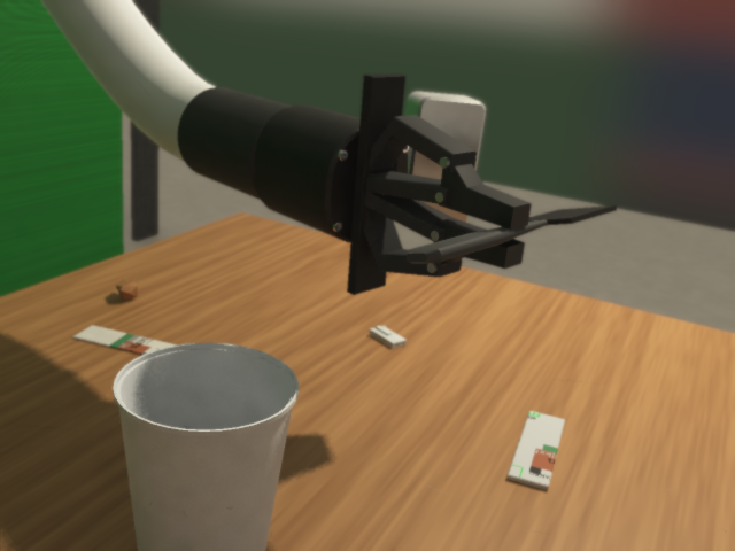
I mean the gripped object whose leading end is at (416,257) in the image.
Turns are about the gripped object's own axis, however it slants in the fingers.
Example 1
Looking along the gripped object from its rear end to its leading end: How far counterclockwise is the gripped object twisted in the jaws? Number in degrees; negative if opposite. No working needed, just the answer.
-19

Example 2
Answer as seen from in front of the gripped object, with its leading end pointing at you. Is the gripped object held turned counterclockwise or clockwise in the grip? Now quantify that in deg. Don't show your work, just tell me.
19° counterclockwise
